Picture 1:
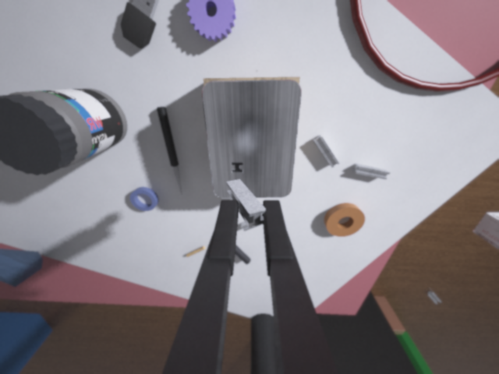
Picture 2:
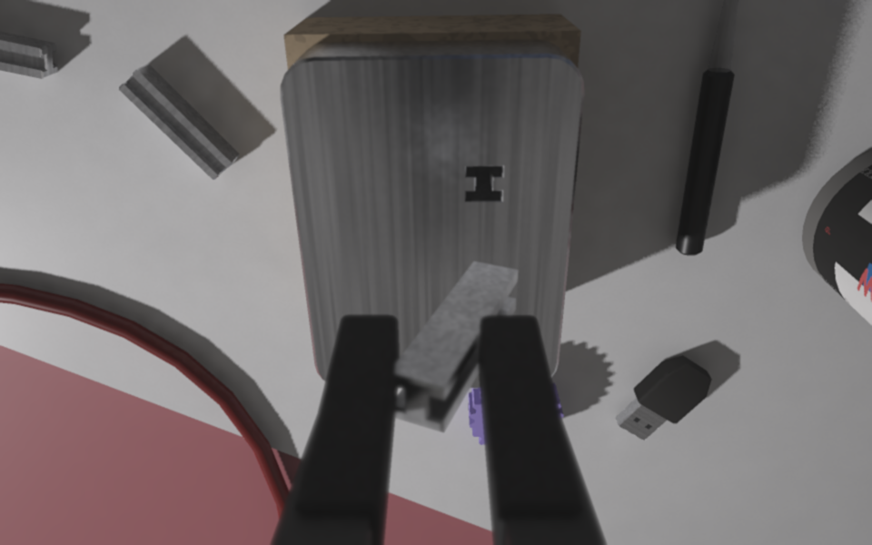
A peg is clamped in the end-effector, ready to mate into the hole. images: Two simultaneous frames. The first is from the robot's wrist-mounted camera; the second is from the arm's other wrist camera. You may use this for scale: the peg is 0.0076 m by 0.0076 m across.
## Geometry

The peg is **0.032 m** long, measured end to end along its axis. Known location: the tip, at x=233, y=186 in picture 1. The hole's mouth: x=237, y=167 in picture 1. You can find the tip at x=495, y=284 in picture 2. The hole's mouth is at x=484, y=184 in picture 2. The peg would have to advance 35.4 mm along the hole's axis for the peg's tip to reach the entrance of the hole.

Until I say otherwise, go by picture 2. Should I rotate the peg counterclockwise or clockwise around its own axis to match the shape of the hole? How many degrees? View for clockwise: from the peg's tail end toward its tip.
Counterclockwise, 1 degree

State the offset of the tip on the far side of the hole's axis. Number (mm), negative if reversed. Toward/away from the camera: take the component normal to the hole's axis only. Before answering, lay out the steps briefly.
Picture 2: tip at x=495, y=284, hole at x=484, y=184
Picture 1: tip at x=233, y=186, hole at x=237, y=167
Let g be the gap along the axis, d the offset away from picture 2's camera, and s the offset to the right in picture 2
s ≈ -0.8 mm
In picture 2 it looks 16.7 mm out along the axis: 0.37 g + 0.93 d + 0.01 s = 16.7
In picture 1 it looks 10.5 mm out along the axis: 0.4 g - 0.86 d + 0.31 s = 10.5
Solving: g = 35.3 mm, d = 3.9 mm
So: 3.9

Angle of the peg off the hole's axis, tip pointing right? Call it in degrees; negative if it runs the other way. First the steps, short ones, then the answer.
Tip at x=495, y=284
30 mm back along its center line: x=422, y=394
If it were straight, that would be at x=513, y=402
The difference has a component of 89.8 px left
At about 7.77 px/mm, that's 89.8 / 7.77 = 11.6 mm
Its tail end leans asin(11.6 / 30) = 23° that way, so its tip points right
So: 23

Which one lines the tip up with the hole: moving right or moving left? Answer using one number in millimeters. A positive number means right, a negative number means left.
0.8
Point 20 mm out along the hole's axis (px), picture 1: x=235, y=180
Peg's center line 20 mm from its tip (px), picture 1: x=246, y=204
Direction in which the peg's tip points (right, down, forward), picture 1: [-0.38, -0.42, 0.82]
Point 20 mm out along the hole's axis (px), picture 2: x=490, y=223
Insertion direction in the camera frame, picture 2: [0.01, -0.48, 0.88]
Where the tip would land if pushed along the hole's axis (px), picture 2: x=483, y=202
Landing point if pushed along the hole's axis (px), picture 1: x=237, y=162

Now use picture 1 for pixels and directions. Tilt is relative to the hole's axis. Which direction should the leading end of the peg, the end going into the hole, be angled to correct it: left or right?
right

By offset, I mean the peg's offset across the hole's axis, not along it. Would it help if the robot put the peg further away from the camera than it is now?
Yes

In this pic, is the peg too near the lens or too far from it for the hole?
Too near
